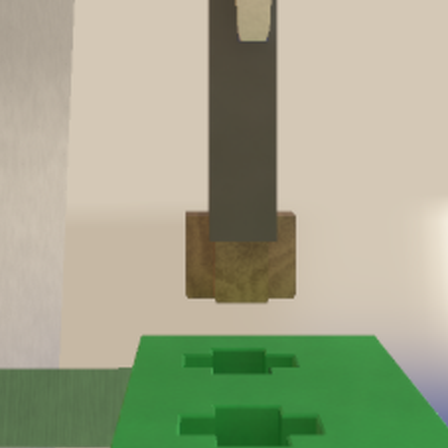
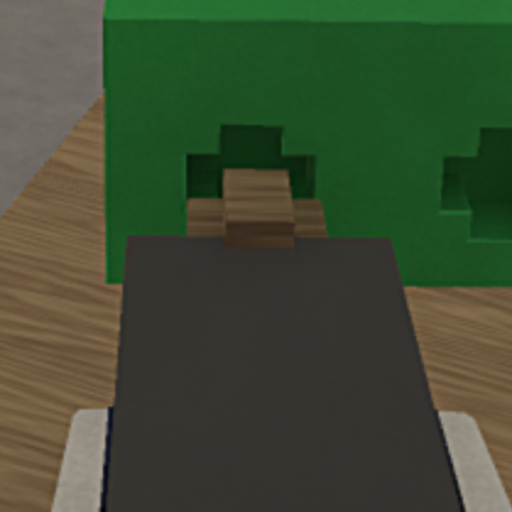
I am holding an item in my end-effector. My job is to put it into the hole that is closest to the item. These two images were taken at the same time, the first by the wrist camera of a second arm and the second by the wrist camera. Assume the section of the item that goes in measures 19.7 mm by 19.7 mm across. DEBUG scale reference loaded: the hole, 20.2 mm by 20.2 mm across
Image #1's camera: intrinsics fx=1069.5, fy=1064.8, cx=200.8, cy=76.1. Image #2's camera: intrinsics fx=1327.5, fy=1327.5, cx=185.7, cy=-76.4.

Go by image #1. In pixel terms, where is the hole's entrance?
[239, 360]

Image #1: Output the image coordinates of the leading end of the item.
[239, 294]

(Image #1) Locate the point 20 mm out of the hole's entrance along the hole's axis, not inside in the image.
[239, 249]

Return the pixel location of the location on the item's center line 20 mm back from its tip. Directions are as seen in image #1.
[239, 184]

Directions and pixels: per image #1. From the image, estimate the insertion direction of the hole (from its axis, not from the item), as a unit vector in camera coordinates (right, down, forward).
[0.00, 1.00, -0.04]

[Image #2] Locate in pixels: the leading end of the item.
[253, 224]

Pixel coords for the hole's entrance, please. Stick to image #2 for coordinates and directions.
[249, 183]

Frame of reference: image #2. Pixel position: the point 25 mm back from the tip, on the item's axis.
[262, 329]

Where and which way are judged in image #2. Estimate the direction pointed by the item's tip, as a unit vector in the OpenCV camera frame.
[0.00, -0.34, 0.94]

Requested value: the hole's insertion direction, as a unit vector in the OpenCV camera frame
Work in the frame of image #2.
[0.00, -0.34, 0.94]

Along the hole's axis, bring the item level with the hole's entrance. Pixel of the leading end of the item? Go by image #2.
[249, 183]

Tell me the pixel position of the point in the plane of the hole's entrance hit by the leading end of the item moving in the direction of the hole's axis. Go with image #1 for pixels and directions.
[239, 360]
